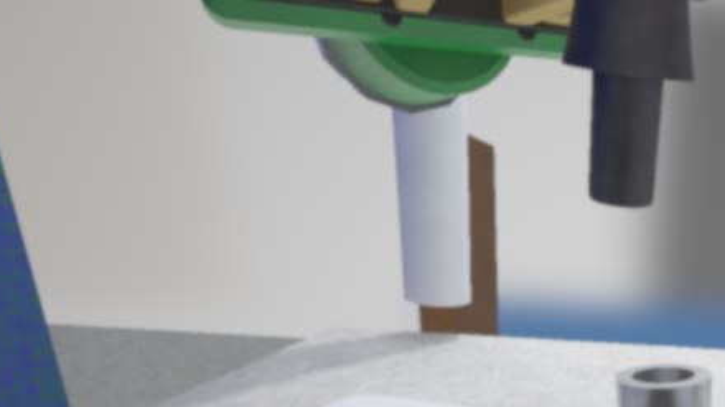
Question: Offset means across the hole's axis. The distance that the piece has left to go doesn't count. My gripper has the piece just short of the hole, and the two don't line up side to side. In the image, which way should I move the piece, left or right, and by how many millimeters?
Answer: Right, 6.1 mm
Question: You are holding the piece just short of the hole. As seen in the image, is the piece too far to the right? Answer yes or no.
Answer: No
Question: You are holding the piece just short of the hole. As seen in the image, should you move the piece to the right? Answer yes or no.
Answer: Yes
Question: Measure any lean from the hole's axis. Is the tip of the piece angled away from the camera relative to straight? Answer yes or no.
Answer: yes
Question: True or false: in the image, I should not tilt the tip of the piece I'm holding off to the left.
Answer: True
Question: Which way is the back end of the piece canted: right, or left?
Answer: It's canted right.
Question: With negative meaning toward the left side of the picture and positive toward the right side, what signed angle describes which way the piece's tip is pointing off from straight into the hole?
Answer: -7°
